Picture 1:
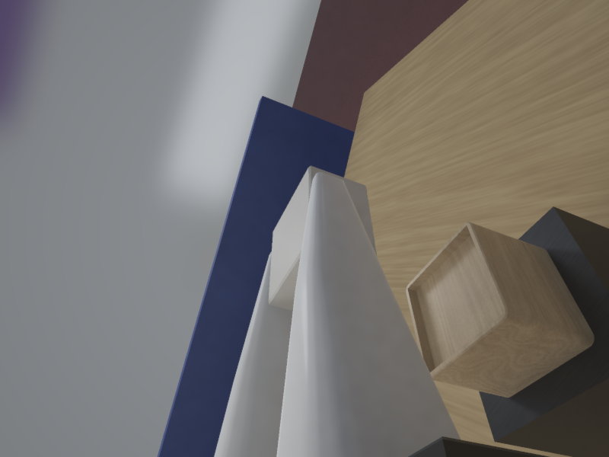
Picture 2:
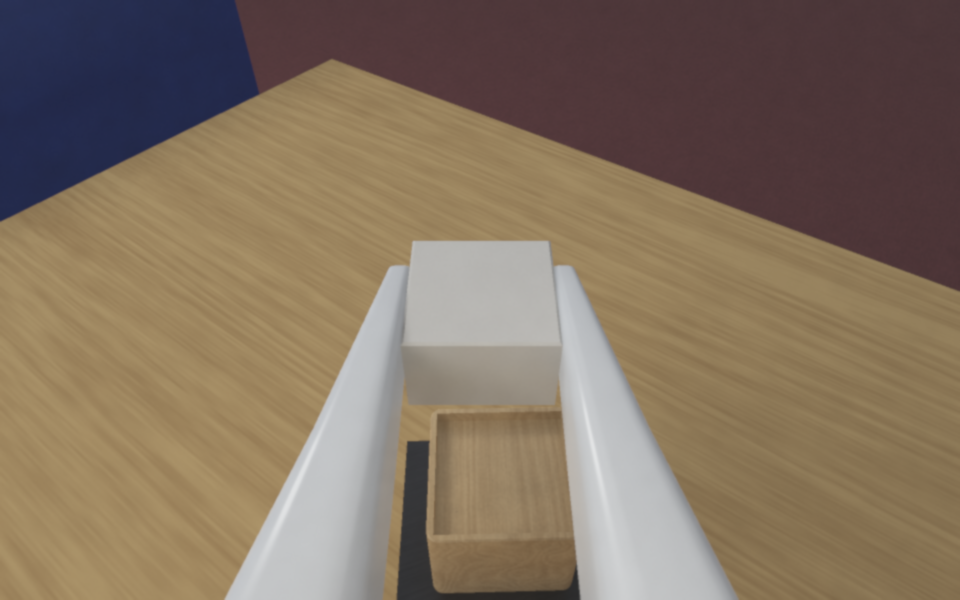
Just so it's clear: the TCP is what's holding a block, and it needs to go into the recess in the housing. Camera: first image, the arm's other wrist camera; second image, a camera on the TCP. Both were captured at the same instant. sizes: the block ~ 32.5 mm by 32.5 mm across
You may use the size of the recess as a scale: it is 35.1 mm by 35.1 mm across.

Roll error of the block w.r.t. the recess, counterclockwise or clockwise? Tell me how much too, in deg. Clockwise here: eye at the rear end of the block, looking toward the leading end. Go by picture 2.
Clockwise, 1°
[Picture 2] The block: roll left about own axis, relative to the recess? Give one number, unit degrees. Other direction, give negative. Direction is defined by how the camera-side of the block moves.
1
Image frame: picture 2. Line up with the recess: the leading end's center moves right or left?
Right
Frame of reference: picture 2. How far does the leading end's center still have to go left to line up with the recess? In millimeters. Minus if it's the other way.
-5.8
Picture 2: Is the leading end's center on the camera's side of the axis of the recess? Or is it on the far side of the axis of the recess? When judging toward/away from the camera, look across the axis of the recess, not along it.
Far side
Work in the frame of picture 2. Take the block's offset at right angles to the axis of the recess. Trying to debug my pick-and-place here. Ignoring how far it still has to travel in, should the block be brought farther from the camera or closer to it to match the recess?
Closer
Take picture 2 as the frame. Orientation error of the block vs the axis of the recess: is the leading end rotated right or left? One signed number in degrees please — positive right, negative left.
0
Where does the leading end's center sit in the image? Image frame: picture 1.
(347, 252)
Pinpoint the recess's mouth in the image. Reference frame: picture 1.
(447, 299)
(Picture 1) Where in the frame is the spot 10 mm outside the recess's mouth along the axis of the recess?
(421, 291)
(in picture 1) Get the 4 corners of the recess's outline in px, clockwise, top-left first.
(466, 225), (502, 313), (427, 374), (407, 288)
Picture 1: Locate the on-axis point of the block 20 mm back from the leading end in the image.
(291, 235)
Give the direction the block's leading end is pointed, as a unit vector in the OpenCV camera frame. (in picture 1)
[0.92, 0.29, 0.28]
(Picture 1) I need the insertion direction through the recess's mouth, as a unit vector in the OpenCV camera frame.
[0.92, 0.29, 0.28]
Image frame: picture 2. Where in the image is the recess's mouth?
(502, 468)
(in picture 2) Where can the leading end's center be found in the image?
(481, 350)
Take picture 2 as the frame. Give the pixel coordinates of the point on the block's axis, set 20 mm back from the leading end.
(481, 291)
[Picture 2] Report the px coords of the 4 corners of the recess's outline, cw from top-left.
(436, 413), (561, 411), (578, 531), (433, 535)
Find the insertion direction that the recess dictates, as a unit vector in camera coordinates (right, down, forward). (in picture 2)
[0.00, 0.71, 0.70]
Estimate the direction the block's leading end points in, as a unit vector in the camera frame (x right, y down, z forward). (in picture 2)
[0.00, 0.71, 0.70]
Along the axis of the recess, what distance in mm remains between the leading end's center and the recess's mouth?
32.1 mm
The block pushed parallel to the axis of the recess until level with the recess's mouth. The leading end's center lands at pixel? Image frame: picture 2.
(481, 425)
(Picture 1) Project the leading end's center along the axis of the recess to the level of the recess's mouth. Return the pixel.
(429, 277)
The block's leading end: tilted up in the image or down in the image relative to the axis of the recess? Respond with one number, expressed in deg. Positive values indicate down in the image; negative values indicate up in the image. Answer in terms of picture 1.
0
